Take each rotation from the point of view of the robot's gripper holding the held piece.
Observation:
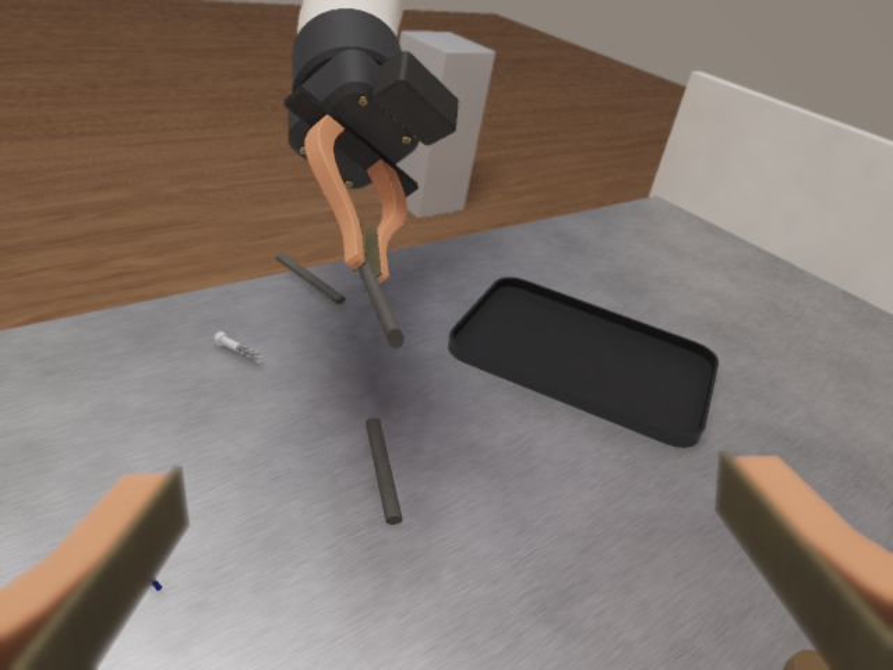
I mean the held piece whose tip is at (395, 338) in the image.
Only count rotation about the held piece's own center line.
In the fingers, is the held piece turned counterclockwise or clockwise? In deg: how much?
Counterclockwise, 31.5°
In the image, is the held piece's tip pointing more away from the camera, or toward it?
Toward
